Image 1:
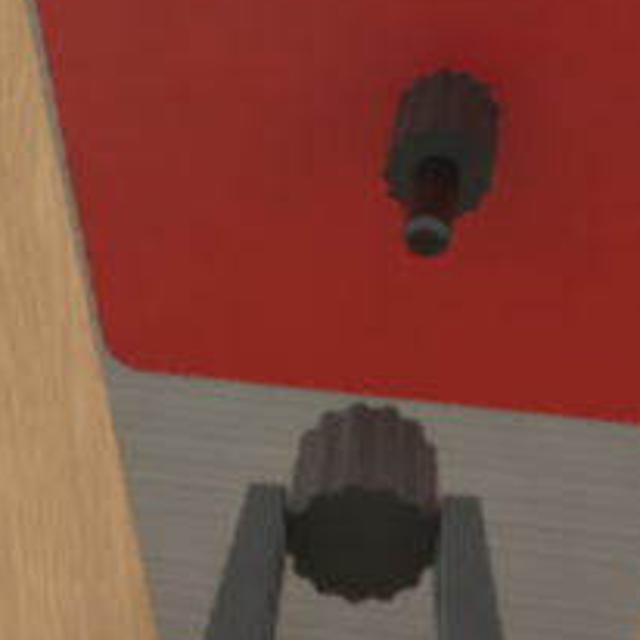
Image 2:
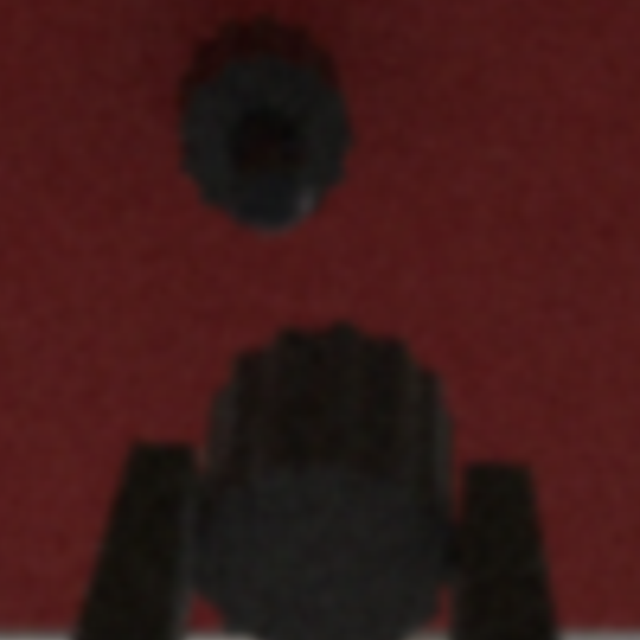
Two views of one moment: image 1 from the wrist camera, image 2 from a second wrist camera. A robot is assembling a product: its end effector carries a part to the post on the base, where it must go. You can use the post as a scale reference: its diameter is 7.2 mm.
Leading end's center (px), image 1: [366, 462]
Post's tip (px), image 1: [424, 242]
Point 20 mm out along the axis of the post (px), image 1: [408, 334]
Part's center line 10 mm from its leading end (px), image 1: [363, 513]
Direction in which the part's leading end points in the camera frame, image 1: [0.07, -0.65, 0.76]
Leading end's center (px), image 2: [331, 423]
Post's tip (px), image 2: [273, 199]
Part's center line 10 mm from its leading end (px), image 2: [325, 512]
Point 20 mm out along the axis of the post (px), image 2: [283, 279]
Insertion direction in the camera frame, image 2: [-0.03, -0.49, 0.87]
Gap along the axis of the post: 45 mm
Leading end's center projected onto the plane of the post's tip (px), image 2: [297, 212]
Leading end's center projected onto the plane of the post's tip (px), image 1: [410, 234]
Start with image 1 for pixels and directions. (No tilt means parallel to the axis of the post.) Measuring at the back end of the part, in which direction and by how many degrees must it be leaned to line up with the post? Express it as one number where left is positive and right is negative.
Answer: +4°
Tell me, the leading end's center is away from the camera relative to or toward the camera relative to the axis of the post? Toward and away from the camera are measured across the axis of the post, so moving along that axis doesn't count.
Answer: Toward
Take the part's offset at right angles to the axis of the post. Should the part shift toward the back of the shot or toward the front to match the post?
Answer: Toward the back
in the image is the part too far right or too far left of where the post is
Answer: too far left
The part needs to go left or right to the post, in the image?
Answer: Right
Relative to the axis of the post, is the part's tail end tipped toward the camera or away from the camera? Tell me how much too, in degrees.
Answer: 12° toward
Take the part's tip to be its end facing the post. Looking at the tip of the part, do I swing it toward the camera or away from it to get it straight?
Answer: Toward
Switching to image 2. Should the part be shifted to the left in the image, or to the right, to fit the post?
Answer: It should be shifted to the left.
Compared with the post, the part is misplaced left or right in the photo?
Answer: Right
